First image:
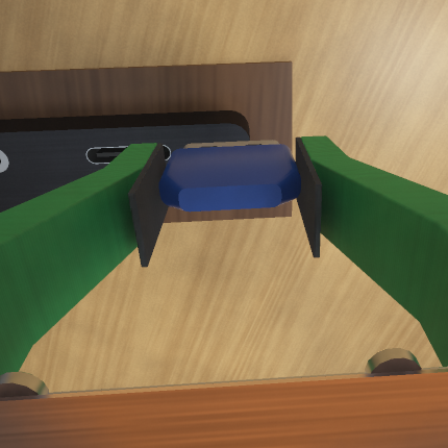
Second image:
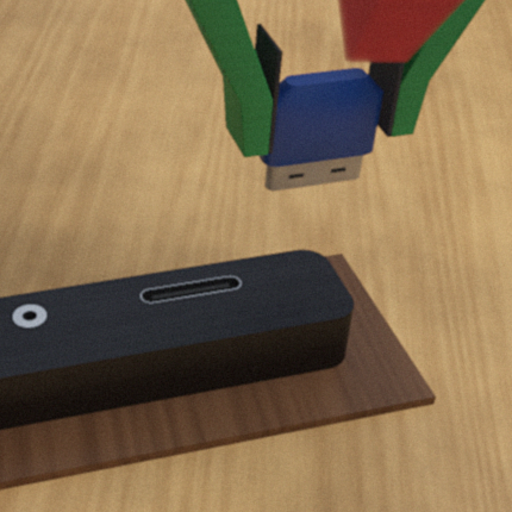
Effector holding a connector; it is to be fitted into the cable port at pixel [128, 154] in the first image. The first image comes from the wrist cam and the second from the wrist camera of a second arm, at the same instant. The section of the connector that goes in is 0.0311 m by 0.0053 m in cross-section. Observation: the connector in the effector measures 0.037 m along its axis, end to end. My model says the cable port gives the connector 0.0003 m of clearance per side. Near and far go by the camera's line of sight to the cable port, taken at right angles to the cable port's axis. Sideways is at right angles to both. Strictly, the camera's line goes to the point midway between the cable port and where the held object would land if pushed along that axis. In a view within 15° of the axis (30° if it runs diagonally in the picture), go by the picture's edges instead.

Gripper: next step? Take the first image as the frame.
Shift the connector 31.5 mm left and 27.6 mm farther from the camera. Then guide it straight in.
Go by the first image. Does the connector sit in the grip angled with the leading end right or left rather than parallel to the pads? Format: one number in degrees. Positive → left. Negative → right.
0
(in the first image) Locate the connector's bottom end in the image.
(232, 149)
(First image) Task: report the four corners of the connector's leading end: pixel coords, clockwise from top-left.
(183, 143), (279, 139), (279, 155), (185, 159)
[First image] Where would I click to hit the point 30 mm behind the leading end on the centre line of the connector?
(230, 187)
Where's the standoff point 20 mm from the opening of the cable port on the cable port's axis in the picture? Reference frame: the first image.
(114, 173)
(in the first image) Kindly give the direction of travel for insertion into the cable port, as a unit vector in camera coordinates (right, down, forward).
[-0.05, -0.42, 0.90]
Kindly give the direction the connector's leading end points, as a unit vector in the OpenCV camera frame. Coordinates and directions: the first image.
[-0.06, -0.42, 0.90]
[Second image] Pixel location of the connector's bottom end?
(312, 181)
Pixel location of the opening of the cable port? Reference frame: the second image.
(191, 289)
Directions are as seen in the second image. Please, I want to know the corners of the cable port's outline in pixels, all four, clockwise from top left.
(140, 291), (235, 275), (241, 287), (145, 303)
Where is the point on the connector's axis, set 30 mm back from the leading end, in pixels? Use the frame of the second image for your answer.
(323, 96)
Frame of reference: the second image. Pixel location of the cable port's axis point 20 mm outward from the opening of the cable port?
(193, 238)
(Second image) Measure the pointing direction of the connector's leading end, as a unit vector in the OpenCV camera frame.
[-0.01, 0.80, 0.60]
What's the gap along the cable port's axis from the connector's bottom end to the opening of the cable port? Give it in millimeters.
27.8 mm
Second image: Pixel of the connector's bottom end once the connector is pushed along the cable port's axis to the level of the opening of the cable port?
(303, 251)
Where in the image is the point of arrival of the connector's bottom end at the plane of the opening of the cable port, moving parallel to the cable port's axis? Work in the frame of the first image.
(233, 126)
